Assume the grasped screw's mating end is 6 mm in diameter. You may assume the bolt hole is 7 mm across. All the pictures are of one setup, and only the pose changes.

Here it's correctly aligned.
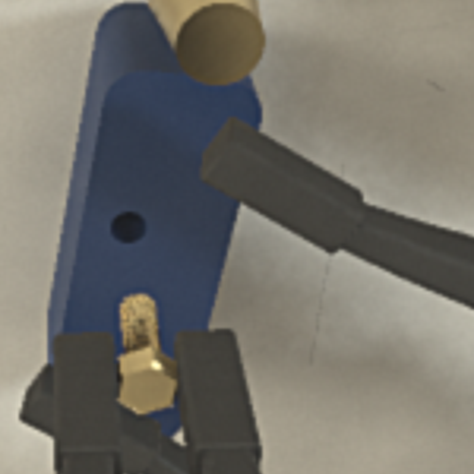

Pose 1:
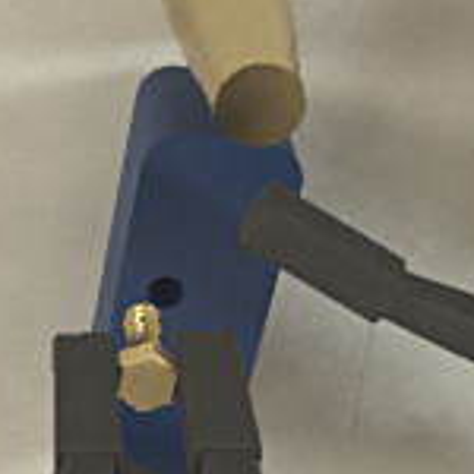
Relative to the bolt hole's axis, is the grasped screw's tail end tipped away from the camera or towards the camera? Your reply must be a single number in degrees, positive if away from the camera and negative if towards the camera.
-5.2
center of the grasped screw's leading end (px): (142, 318)

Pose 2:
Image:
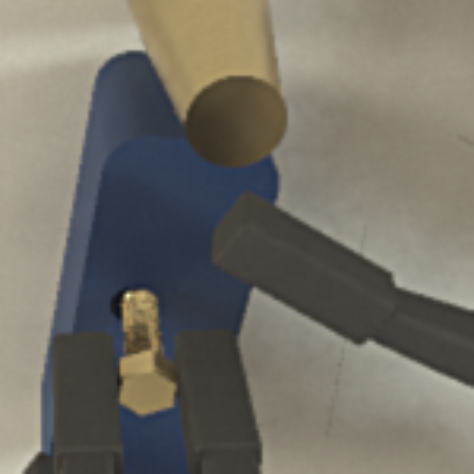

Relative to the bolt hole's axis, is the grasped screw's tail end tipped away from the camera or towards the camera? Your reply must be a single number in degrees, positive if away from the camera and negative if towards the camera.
+4.1
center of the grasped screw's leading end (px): (139, 302)

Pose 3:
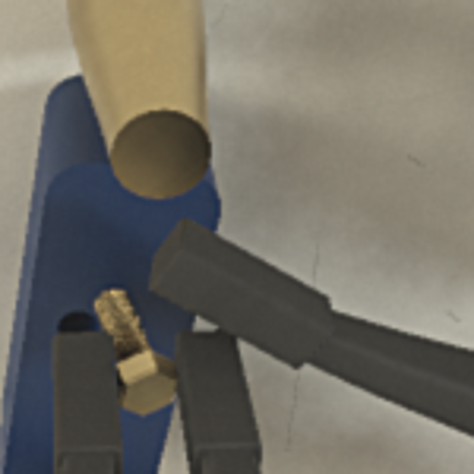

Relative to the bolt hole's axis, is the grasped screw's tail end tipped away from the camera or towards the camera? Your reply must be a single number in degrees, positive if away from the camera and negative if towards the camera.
+7.7
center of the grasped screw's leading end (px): (111, 301)

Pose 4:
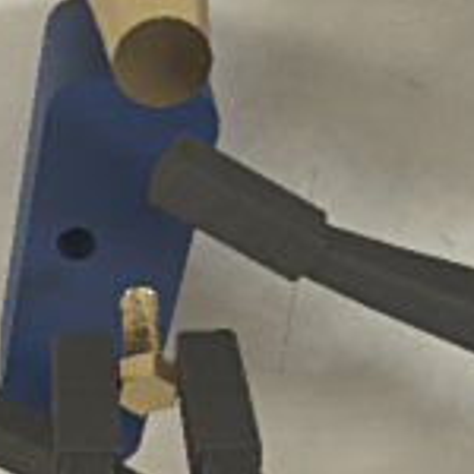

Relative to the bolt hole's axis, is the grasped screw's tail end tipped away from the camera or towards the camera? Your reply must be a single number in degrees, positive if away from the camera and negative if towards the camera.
+5.1
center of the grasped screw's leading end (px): (139, 299)

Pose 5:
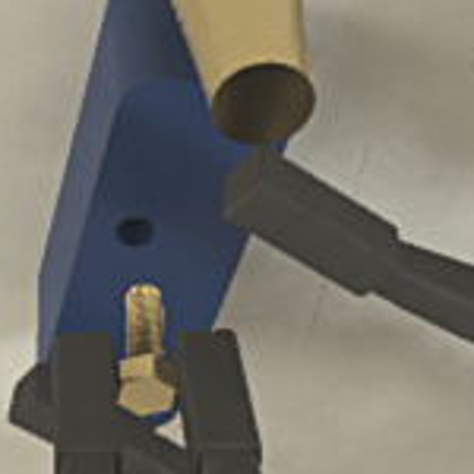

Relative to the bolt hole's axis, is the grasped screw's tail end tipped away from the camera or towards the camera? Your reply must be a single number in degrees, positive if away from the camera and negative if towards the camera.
-0.4
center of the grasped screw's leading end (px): (143, 296)
